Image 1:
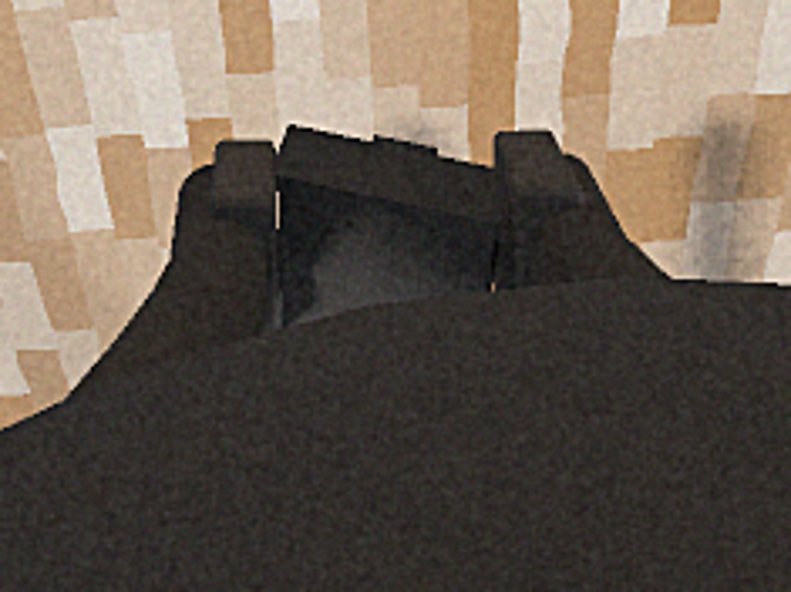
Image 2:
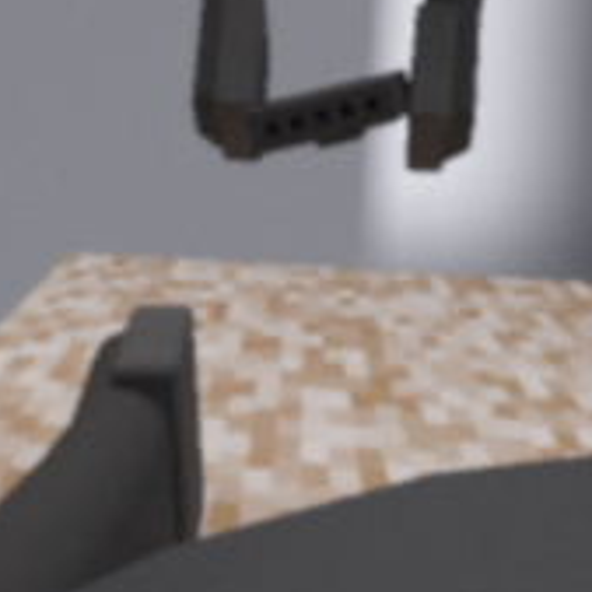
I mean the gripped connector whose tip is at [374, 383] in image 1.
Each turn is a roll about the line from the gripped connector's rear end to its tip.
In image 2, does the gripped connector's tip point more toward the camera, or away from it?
Toward
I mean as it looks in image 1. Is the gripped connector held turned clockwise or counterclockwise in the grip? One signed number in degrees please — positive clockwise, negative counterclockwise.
+17
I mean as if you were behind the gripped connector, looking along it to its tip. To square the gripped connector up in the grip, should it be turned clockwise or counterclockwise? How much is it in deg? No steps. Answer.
17° counterclockwise
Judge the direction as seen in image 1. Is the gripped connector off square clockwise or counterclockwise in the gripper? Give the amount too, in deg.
17° clockwise
